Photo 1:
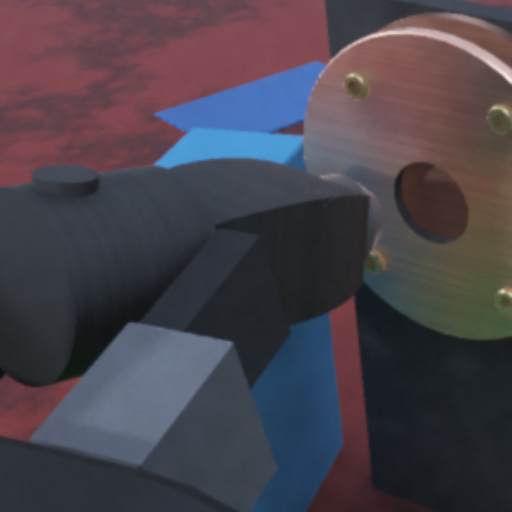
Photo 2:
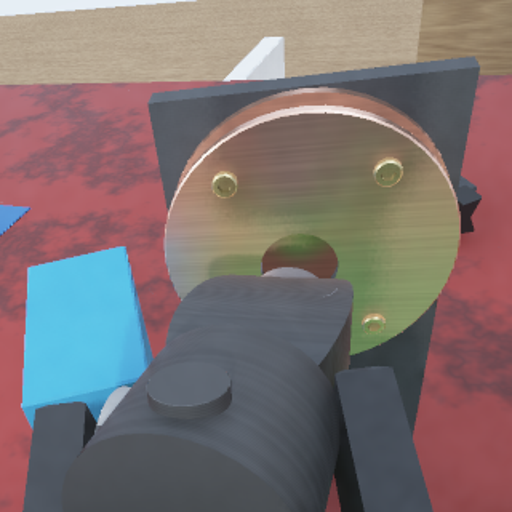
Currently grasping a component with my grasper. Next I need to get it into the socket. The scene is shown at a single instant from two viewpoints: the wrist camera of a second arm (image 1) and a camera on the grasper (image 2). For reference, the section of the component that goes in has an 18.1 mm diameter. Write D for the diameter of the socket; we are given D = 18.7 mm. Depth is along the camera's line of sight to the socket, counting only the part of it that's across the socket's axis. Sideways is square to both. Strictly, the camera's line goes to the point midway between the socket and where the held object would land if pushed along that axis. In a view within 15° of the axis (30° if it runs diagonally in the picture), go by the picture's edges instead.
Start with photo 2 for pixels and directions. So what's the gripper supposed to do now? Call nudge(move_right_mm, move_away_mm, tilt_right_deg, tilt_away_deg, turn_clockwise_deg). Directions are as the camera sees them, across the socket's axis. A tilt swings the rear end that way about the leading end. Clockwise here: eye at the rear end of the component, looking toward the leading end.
nudge(0.7, 6.6, 10, 13, 0)
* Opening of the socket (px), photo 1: [430, 203]
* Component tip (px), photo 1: [365, 216]
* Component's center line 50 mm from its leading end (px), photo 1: [142, 262]
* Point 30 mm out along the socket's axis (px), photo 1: [341, 266]
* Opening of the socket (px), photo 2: [298, 267]
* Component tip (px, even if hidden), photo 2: [295, 297]
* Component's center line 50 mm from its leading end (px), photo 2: [230, 432]
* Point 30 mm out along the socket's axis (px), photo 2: [297, 348]
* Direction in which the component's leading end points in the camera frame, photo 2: [0.35, -0.51, 0.78]
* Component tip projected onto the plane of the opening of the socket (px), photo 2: [296, 244]
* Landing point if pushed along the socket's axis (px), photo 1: [427, 174]
